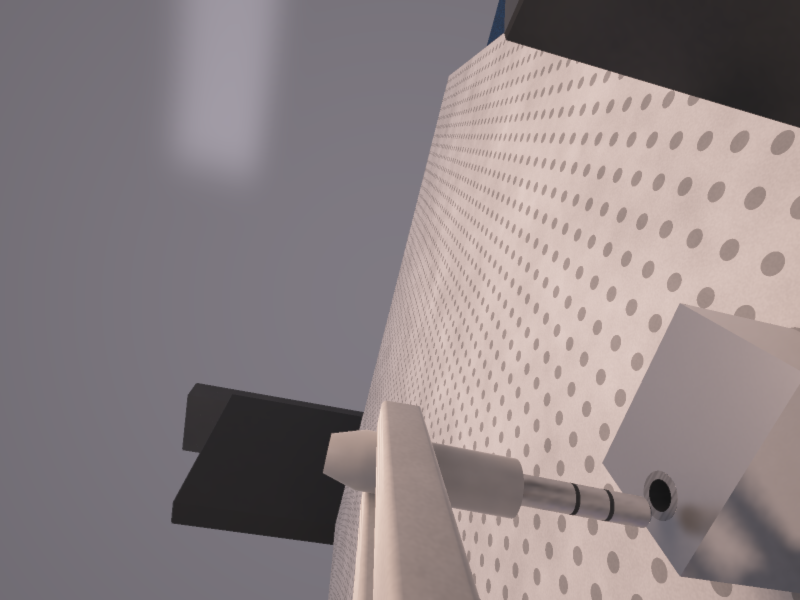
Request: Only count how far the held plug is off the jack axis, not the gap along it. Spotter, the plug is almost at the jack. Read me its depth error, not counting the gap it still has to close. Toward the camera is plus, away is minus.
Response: +1.6 mm

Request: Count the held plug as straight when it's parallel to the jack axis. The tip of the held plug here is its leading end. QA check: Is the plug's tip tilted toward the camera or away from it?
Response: The tip is tilted 3° toward the camera.

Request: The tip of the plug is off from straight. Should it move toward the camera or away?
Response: away

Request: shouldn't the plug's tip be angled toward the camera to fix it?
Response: no

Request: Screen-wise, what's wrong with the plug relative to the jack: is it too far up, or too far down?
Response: It's too far down on the screen.

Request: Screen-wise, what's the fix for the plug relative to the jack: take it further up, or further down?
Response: Take it further up on the screen.

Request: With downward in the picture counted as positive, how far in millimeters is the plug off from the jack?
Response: +4.0 mm
